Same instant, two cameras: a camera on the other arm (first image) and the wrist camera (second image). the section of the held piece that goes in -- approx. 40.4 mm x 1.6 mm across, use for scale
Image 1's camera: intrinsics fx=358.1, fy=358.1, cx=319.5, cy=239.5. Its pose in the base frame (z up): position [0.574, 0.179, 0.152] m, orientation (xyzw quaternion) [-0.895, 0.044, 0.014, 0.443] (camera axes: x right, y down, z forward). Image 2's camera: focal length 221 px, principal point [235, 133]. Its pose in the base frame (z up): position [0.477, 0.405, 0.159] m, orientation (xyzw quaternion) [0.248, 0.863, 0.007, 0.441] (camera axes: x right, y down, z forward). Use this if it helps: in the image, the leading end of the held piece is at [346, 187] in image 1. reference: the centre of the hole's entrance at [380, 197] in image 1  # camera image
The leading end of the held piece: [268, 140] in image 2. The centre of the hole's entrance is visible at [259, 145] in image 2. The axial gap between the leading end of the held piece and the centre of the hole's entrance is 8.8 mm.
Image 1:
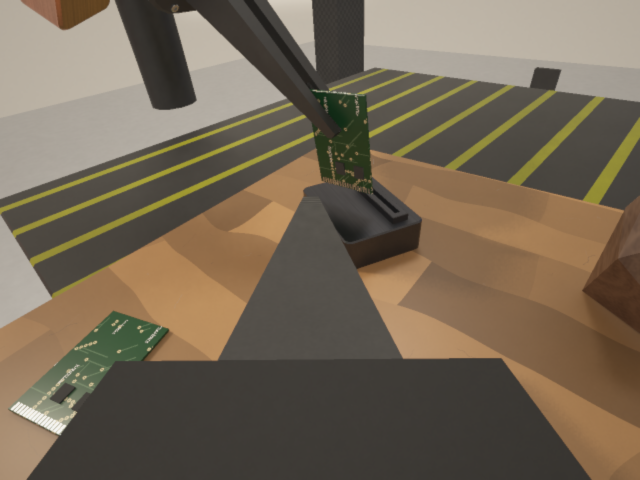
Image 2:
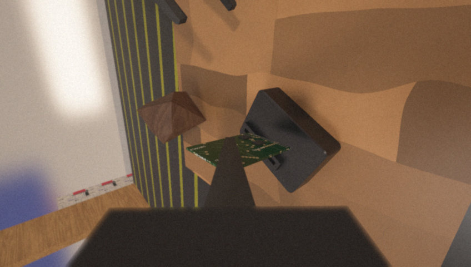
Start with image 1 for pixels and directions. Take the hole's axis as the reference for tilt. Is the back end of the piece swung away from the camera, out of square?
No
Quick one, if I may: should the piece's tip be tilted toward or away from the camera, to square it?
Toward
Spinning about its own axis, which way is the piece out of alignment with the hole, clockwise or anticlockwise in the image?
It's out anticlockwise.
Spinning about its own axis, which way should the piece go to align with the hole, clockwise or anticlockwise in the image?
It should go clockwise.
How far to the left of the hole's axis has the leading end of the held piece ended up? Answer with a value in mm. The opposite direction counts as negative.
22.4
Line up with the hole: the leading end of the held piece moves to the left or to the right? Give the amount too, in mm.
22.4 mm right
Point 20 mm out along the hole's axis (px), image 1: [381, 169]
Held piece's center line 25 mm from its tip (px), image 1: [341, 152]
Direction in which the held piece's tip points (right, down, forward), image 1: [0.15, 0.76, 0.63]
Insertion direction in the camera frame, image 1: [0.06, 0.79, 0.61]
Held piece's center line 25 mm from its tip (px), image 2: [246, 146]
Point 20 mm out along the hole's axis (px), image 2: [242, 152]
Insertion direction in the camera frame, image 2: [0.76, -0.23, 0.61]
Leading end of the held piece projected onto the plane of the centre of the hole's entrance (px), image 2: [276, 137]
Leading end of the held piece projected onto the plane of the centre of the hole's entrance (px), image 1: [346, 198]
